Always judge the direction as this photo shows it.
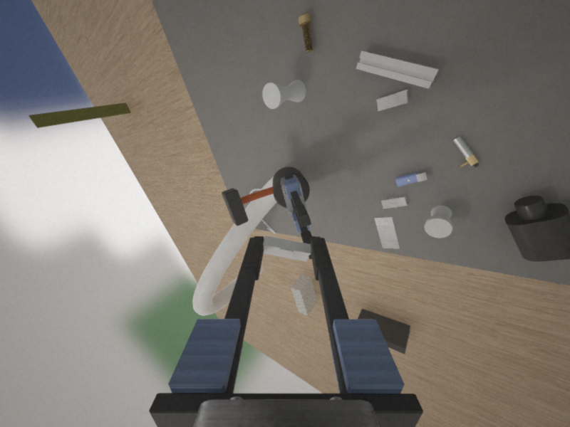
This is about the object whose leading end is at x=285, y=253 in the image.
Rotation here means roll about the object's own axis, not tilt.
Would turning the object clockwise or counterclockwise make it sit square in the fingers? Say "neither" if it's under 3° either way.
Counterclockwise

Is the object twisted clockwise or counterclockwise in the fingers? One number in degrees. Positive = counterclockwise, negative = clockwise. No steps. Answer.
-8
